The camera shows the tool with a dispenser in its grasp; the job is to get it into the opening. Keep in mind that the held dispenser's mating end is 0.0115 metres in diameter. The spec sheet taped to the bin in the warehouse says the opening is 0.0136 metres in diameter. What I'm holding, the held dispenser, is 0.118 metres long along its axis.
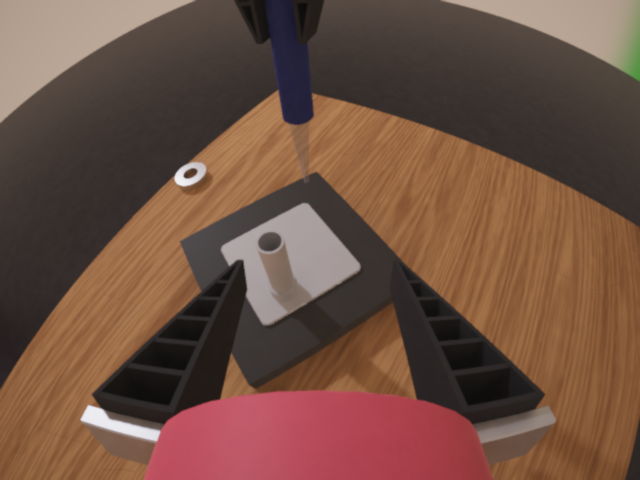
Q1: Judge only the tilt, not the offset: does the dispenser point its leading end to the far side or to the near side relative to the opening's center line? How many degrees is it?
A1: 1° to the far side

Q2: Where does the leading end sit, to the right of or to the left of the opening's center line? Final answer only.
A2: Right

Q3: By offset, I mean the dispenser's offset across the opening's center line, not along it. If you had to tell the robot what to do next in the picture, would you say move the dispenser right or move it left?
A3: I'd say move it left.

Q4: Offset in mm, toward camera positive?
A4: -34.7 mm

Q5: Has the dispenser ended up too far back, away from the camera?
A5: Yes

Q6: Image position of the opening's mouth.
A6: [269, 241]

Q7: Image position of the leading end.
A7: [306, 181]

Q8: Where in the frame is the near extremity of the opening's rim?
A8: [271, 251]

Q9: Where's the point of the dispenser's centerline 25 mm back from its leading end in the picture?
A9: [302, 150]

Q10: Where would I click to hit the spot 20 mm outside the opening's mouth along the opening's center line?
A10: [262, 219]

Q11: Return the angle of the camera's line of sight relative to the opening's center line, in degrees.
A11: 37

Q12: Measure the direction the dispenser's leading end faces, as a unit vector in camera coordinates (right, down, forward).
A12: [0.06, 0.56, 0.82]

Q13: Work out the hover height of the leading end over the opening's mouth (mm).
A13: 6.6

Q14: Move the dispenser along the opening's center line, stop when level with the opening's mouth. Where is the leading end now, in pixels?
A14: [307, 189]
